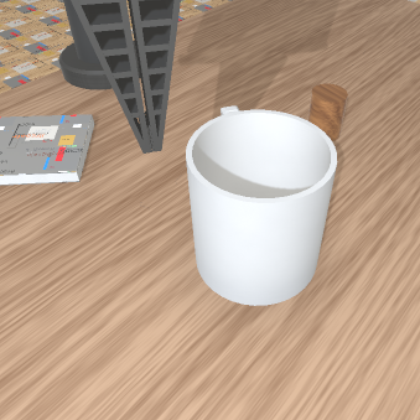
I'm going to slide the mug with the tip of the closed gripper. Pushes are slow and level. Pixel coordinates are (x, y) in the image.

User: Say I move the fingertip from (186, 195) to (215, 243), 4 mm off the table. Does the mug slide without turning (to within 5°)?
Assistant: No.
